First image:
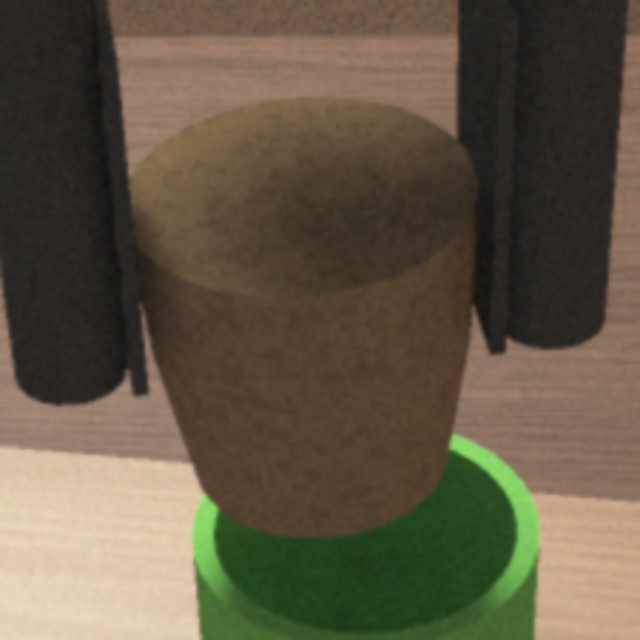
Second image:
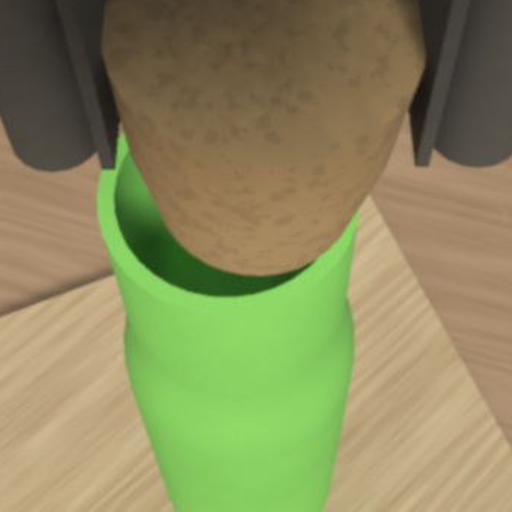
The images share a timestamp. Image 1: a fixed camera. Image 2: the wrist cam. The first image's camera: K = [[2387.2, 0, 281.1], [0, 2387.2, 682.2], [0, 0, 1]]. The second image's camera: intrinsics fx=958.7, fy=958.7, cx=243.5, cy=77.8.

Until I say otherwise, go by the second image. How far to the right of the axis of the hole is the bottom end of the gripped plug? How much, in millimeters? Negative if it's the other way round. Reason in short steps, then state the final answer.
Lower end at (256, 181), hole at (228, 189)
Gap along the axis ≈ 8.0 mm
Pushed straight in, it lands at (257, 211)
Its miss has a component of 27.6 px right
Scale that way ≈ 7.16 px/mm
Offset = 27.6 / 7.16 = 3.9 mm
Answer: 3.9
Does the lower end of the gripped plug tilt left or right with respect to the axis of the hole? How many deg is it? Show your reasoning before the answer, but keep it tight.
Lower end at (256, 181)
30 mm back along its center line: (263, 39)
If it were straight, that would be at (253, 37)
The difference has a component of 10.4 px right
At about 9.37 px/mm, that's 10.4 / 9.37 = 1.1 mm
Its upper end leans asin(1.1 / 30) = 2° that way, so its lower end points left
Answer: 2 degrees left
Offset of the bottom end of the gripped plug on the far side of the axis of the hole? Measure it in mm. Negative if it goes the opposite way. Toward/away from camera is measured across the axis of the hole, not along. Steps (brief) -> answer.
The second image: lower end at (256, 181), hole at (228, 189)
The first image: lower end at (321, 453), hole at (365, 528)
Let g be the gap along the axis, d the offset away from the second image's camera, and s the offset to the right in the second image
s ≈ 3.9 mm
In the second image it looks 0.8 mm out along the axis: 0.5 g + 0.86 d - 0.02 s = 0.8
In the first image it looks 7.9 mm out along the axis: 0.75 g - 0.64 d - 0.13 s = 7.9
Solving: g = 8.1 mm, d = -3.7 mm
Answer: -3.7
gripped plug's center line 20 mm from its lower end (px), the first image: (308, 297)
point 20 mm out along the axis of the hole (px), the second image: (222, 108)
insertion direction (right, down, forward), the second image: [0.02, 0.60, 0.80]
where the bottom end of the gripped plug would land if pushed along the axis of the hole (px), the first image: (322, 511)
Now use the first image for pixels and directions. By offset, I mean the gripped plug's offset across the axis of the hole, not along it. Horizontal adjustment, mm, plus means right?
4.5 mm
